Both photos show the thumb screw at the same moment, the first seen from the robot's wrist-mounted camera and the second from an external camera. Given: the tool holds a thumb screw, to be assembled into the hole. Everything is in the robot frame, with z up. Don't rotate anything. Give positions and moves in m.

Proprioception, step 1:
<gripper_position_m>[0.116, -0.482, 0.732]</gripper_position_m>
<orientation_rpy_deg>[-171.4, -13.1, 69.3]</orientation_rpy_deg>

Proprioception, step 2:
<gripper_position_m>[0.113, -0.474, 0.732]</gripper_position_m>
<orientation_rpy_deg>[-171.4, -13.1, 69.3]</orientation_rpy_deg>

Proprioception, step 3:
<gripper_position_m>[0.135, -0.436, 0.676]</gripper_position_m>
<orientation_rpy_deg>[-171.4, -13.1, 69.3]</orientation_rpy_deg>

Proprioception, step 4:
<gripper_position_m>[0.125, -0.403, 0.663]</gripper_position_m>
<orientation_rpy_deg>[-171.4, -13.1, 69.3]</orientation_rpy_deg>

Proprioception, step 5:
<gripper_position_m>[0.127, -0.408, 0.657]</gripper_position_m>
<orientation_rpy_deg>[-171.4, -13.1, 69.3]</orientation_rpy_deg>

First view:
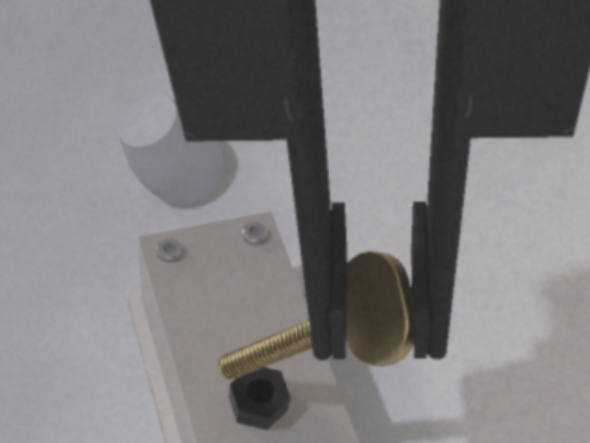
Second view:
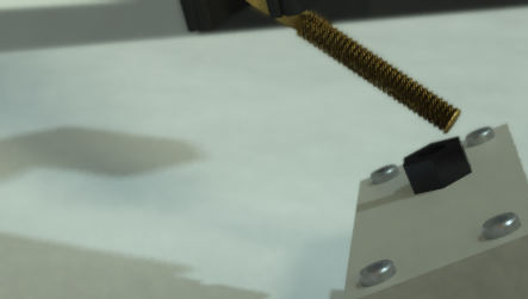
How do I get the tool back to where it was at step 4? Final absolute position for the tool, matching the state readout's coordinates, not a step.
[0.125, -0.403, 0.663]
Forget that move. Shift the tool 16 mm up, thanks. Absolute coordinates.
[0.127, -0.408, 0.673]
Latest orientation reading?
[-171.4, -13.1, 69.3]
